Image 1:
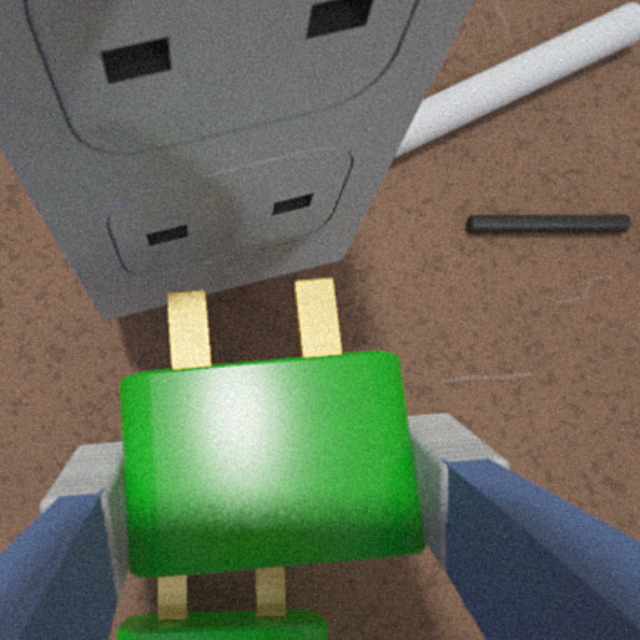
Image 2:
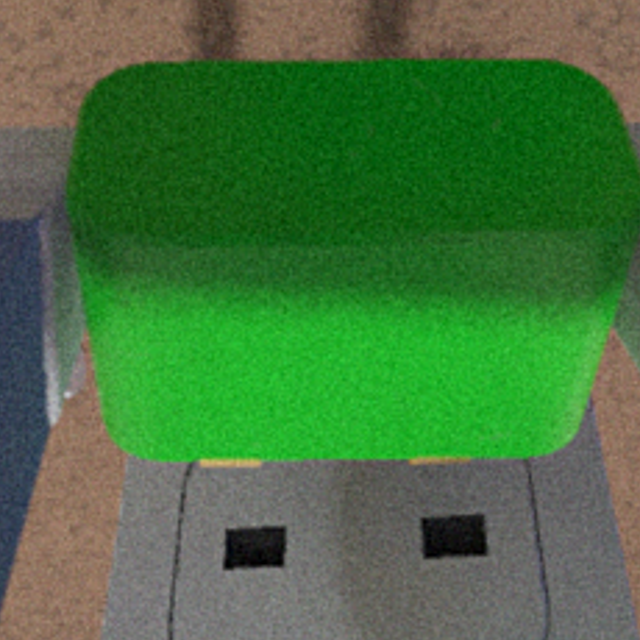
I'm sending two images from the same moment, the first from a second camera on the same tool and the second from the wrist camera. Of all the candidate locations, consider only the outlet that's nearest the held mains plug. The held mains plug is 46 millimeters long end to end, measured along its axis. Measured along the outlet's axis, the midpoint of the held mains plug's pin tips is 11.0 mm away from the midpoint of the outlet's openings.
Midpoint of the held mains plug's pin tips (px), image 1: (249, 287)
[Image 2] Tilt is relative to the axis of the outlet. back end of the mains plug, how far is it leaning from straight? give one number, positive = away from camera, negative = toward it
-3°
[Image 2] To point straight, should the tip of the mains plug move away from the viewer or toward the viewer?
toward
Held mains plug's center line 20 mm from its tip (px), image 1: (260, 399)
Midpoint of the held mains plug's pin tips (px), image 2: (333, 450)
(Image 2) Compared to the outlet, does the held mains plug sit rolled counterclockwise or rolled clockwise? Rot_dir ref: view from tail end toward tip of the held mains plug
Counterclockwise
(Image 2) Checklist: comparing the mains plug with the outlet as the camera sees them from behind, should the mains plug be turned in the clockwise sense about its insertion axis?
Yes
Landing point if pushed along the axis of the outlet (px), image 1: (232, 231)
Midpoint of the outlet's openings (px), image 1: (230, 219)
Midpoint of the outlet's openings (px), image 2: (353, 541)
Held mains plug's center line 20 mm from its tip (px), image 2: (341, 337)
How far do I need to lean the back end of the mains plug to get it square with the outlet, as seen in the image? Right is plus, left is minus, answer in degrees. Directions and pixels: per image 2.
-10°
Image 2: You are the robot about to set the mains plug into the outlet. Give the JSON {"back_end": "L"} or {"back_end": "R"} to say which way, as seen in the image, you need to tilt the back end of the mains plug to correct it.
{"back_end": "L"}
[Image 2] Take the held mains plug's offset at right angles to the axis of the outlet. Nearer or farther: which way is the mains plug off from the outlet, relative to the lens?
Farther
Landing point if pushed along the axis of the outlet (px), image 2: (348, 502)
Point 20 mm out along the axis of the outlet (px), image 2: (324, 444)
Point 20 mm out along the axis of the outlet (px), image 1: (263, 328)
